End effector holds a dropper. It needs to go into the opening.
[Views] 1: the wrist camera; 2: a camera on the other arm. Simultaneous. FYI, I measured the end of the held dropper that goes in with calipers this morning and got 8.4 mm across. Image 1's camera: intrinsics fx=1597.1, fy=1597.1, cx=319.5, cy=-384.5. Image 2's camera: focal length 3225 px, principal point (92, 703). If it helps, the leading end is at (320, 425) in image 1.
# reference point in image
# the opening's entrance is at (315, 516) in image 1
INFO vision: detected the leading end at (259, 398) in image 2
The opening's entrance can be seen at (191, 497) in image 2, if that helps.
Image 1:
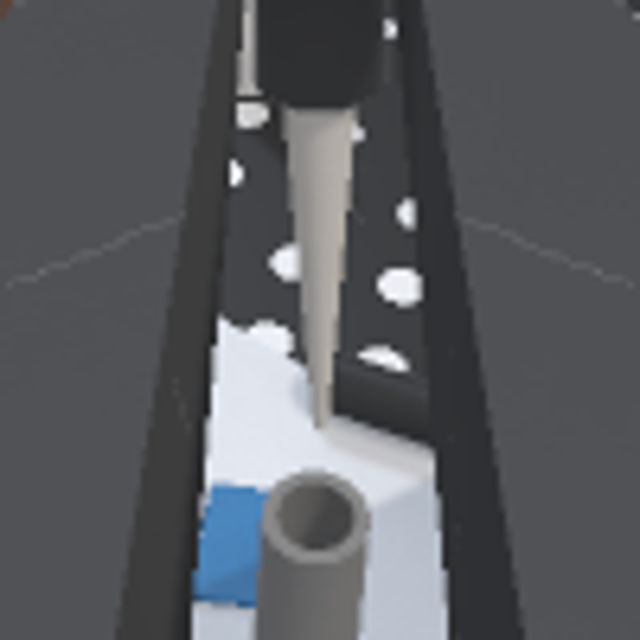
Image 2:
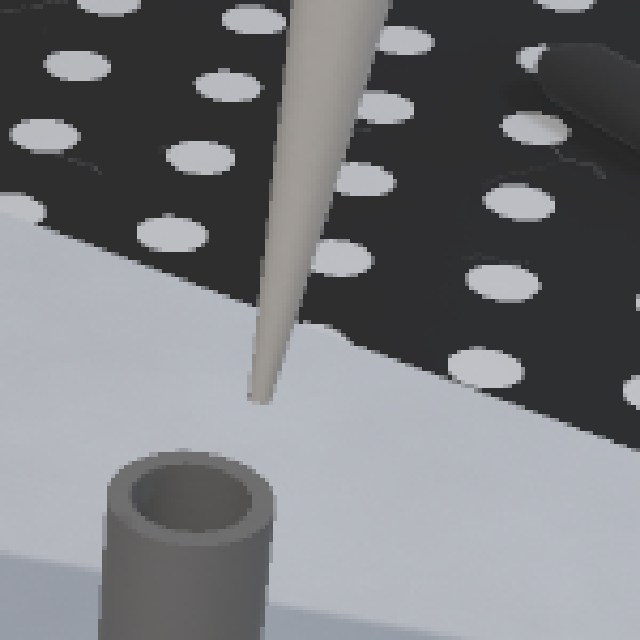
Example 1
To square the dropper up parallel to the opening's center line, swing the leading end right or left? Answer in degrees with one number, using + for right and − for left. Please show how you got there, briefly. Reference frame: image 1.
Leading end at (320, 425)
50 mm back along its center line: (320, 22)
If it were straight, that would be at (349, 49)
The difference has a component of 32.2 px left
At about 9.48 px/mm, that's 32.2 / 9.48 = 3.4 mm
Its upper end leans asin(3.4 / 50) = 4° that way, so its leading end points right
Answer: -4
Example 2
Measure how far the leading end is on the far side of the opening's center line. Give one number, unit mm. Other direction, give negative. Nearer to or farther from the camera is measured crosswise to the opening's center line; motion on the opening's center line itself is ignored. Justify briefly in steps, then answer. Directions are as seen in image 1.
Image 1: leading end at (320, 425), opening at (315, 516)
Image 2: leading end at (259, 398), opening at (191, 497)
Let g be the gap along the axis, d the offset away from image 1's camera, and s the offset to the right in image 1
s ≈ -0.3 mm
In image 1 it looks 9.0 mm out along the axis: 0.67 g + 0.74 d = 9.0
In image 2 it looks 4.3 mm across the axis (right is positive): 1.0 d + 0.03 s = 4.3
Solving: g = 8.7 mm, d = 4.3 mm
Answer: +4.3
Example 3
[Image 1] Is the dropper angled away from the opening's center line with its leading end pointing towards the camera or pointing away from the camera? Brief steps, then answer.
If it were straight, the dropper would be seen about 44° from end-on
It's seen about 50° from end-on
Its upper end leans 50 - 44 = 6° away from the camera, so its leading end points towards the camera
Answer: towards
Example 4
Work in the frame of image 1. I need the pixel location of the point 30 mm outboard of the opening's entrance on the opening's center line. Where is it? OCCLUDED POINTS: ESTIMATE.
(332, 302)
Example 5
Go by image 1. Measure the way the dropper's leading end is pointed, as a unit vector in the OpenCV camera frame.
[0.00, 0.98, 0.22]
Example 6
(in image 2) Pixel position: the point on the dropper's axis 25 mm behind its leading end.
(325, 75)
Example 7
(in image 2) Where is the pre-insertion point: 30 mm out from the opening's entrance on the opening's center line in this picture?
(220, 130)
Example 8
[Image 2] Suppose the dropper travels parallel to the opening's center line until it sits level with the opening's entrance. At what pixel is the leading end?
(250, 498)
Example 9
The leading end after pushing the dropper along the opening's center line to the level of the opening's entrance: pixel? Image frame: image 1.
(315, 484)
